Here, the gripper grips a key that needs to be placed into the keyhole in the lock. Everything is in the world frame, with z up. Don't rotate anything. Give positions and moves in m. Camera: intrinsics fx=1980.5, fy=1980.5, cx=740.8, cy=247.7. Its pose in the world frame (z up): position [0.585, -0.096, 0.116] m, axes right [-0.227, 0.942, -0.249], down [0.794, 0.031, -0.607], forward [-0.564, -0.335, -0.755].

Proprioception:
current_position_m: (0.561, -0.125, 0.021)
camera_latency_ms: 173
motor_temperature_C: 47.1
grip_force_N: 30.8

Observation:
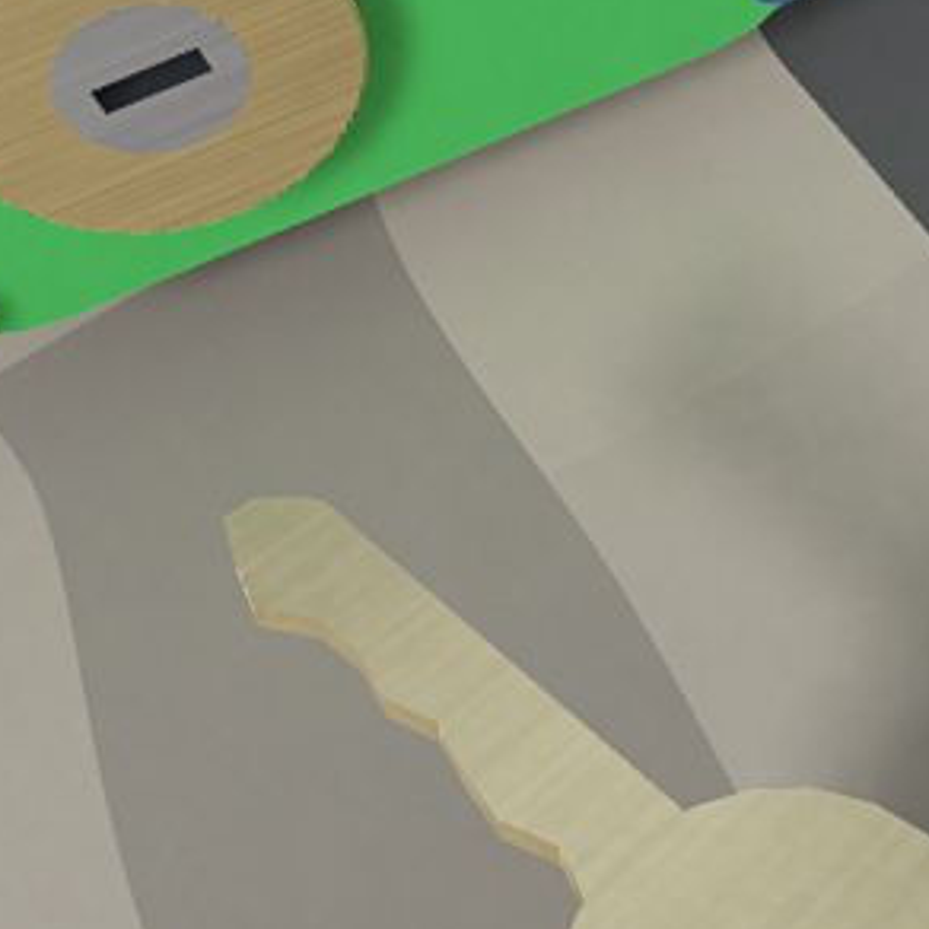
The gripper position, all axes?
(0.561, -0.125, 0.021)
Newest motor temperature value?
47.1 C
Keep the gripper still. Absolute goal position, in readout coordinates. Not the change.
(0.561, -0.125, 0.021)
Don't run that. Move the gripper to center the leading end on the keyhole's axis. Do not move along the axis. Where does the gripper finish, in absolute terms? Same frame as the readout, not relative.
(0.561, -0.125, 0.025)
